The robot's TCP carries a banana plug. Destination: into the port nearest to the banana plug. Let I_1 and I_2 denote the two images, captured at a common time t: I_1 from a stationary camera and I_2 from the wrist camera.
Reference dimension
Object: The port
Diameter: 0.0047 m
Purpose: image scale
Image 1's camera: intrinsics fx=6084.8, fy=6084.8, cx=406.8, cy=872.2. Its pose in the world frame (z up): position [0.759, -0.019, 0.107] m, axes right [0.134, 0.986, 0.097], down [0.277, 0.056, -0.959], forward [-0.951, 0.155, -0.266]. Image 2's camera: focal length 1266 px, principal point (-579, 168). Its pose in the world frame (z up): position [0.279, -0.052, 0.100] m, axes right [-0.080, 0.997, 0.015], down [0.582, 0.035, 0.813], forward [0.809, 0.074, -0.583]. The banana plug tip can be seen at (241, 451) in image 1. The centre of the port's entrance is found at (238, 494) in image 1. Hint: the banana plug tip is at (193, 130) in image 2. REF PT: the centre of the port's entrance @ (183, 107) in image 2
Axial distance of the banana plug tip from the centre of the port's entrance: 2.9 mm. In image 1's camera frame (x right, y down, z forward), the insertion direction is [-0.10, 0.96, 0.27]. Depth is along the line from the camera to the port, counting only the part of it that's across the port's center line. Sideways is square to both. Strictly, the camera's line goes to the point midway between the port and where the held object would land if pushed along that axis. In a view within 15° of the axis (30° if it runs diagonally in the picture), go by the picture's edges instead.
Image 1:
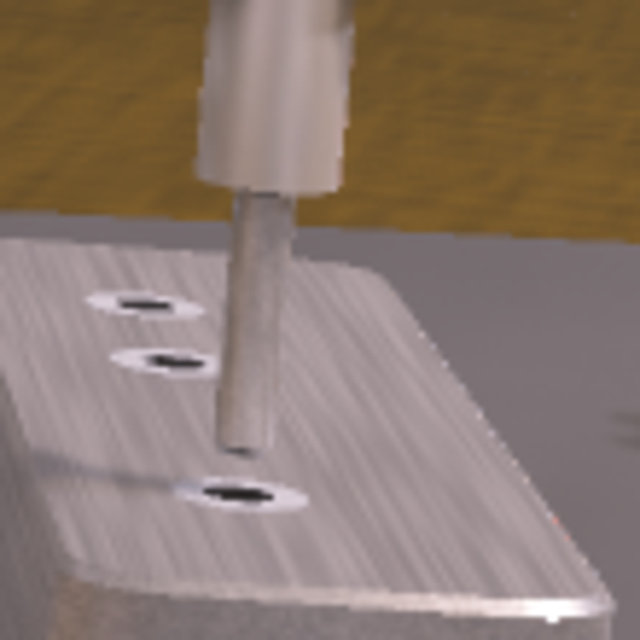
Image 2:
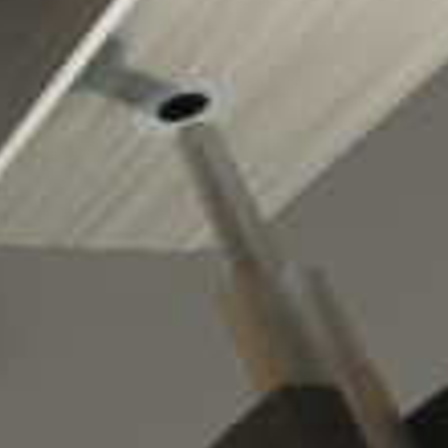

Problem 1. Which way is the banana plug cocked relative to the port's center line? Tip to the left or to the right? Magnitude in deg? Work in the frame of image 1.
0 degrees
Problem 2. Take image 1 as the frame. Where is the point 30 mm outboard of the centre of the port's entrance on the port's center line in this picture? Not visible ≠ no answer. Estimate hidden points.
(280, 41)
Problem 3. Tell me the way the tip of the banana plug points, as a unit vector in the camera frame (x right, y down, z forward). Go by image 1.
[-0.10, 0.96, 0.26]
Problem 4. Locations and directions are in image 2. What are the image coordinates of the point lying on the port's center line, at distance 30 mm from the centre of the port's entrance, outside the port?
(313, 386)
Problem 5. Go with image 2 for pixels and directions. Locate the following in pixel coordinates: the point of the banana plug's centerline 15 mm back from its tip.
(255, 263)
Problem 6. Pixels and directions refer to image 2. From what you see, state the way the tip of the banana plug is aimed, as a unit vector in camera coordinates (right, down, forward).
[-0.02, -0.81, 0.58]
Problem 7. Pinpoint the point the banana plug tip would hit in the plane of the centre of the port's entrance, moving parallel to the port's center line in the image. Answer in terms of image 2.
(182, 107)
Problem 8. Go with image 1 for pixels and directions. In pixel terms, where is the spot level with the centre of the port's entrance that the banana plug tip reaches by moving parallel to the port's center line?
(237, 494)
